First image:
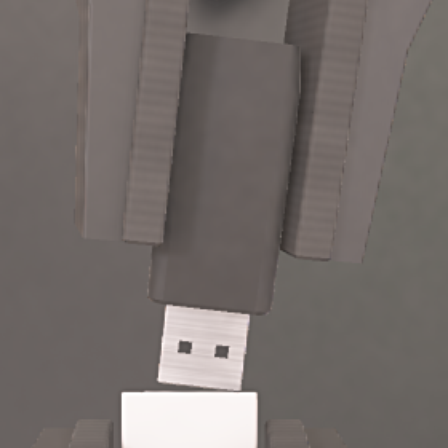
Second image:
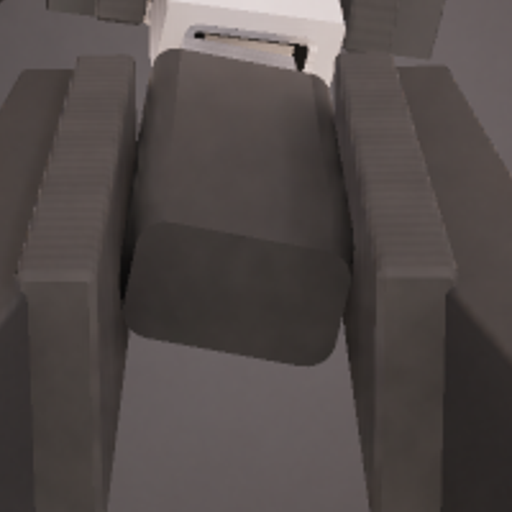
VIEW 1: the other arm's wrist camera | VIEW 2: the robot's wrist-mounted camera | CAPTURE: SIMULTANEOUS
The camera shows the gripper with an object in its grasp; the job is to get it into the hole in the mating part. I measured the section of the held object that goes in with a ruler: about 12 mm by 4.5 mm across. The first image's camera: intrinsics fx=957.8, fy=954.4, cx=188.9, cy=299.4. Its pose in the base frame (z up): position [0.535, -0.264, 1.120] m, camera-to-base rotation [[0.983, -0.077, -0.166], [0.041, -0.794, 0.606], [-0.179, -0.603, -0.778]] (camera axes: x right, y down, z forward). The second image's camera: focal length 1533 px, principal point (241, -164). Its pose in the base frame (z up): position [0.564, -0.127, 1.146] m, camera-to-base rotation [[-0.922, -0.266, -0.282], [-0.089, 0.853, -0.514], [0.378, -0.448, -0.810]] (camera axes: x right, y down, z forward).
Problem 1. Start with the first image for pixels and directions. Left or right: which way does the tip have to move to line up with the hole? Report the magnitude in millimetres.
1.4 mm left
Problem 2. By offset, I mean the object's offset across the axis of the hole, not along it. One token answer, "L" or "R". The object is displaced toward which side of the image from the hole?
R
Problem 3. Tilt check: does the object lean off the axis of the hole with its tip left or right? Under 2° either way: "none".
left
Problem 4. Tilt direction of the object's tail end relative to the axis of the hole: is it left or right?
right
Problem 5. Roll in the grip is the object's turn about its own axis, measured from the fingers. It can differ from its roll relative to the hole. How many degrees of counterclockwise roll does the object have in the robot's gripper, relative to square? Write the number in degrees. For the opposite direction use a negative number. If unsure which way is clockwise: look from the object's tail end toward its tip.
-12
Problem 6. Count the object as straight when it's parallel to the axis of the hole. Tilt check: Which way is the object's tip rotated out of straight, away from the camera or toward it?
The tip is rotated 15° away from the camera.
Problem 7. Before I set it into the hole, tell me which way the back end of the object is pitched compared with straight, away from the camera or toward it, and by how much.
Toward the camera by 15°
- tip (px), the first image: (199, 383)
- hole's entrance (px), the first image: (189, 392)
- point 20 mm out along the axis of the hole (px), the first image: (189, 256)
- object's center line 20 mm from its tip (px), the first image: (215, 248)
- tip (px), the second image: (234, 65)
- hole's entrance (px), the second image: (247, 57)
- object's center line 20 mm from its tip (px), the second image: (235, 140)
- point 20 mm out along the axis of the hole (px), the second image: (263, 181)
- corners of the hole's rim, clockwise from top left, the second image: (194, 30), (310, 45), (300, 83), (185, 68)
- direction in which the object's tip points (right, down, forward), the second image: [-0.01, -0.20, 0.98]
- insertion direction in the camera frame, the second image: [-0.07, -0.46, 0.89]
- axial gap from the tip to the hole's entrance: 1.3 mm
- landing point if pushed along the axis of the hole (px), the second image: (234, 58)
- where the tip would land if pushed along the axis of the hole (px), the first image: (199, 392)
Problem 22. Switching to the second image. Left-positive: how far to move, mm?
-1.5 mm
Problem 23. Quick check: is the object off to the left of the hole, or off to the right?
It's off to the left.
